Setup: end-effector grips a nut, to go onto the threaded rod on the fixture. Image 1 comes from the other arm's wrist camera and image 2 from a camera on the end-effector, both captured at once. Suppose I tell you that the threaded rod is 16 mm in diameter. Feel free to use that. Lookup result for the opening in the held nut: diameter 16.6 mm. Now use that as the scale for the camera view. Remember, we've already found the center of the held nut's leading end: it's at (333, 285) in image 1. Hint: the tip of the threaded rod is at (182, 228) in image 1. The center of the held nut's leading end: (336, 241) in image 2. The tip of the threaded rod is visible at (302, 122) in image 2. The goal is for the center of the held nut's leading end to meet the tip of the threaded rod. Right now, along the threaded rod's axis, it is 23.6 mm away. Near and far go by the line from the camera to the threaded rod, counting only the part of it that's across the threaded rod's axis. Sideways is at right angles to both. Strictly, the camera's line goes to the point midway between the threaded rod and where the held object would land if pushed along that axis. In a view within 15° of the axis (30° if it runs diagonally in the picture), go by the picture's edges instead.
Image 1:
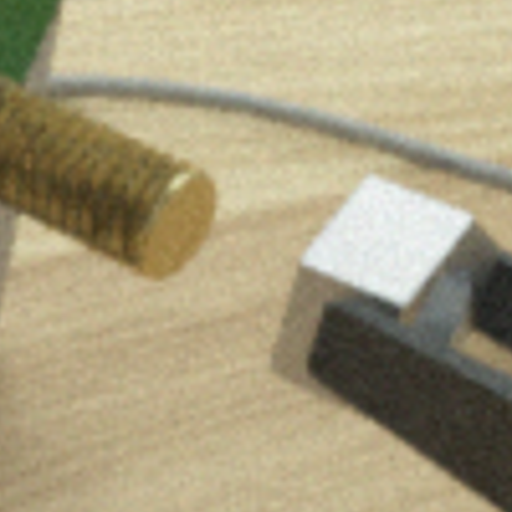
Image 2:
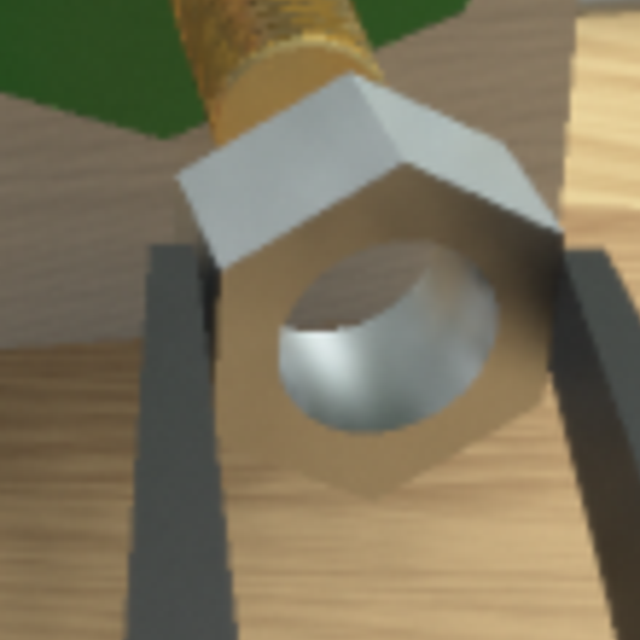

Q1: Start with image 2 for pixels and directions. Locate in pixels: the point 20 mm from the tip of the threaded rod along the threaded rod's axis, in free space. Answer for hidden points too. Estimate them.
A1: (347, 248)

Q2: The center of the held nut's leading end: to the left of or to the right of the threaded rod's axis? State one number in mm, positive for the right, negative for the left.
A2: -0.6

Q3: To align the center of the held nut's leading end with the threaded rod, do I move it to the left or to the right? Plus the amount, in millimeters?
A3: Right, 0.6 mm

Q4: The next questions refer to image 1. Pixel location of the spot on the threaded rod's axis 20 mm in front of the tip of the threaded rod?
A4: (310, 292)

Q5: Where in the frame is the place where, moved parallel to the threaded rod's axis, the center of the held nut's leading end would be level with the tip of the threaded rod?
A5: (179, 210)

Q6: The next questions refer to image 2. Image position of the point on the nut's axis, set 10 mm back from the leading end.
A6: (374, 312)

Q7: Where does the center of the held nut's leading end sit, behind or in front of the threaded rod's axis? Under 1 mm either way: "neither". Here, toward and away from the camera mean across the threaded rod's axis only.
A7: In front

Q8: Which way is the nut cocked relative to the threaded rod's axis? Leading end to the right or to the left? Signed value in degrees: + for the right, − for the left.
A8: -6

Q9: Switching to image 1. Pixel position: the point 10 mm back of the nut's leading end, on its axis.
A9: (407, 317)

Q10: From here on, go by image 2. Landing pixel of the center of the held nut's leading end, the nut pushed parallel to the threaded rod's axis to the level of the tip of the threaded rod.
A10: (284, 92)

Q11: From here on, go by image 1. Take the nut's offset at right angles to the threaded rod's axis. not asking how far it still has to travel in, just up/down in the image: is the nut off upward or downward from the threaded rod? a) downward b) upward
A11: b

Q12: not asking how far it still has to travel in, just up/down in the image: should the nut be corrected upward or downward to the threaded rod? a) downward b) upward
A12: a
